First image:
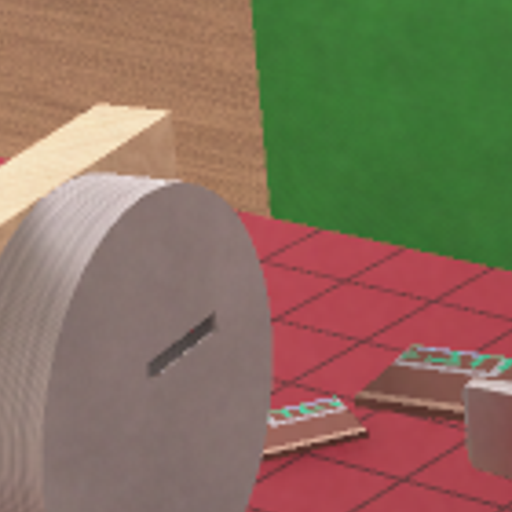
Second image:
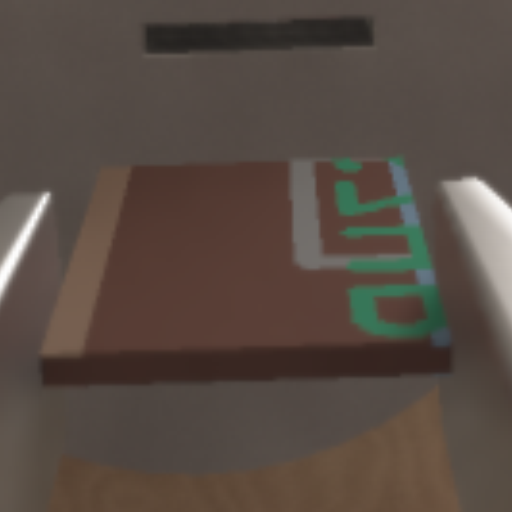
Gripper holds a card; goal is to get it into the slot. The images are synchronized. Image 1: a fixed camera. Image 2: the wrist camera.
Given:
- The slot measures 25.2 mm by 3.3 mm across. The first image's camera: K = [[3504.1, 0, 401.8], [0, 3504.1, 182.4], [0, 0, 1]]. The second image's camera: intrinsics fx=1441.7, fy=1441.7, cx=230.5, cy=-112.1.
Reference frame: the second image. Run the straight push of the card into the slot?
Yes. It's lined up and straight, so slide it straight in.
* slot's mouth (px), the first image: (182, 346)
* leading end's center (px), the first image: (383, 375)
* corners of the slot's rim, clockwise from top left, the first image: (148, 364), (214, 313), (216, 329), (150, 380)
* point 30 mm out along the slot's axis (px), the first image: (323, 365)
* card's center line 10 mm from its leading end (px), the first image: (432, 382)
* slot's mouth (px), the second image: (258, 36)
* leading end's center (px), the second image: (251, 173)
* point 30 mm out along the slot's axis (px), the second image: (256, 121)
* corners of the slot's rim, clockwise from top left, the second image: (143, 26), (373, 17), (374, 46), (145, 55)
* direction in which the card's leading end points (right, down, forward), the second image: [0.02, -0.15, 0.99]
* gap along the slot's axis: 0.0427 m
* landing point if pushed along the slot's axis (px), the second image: (256, 38)
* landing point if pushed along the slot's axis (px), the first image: (182, 348)
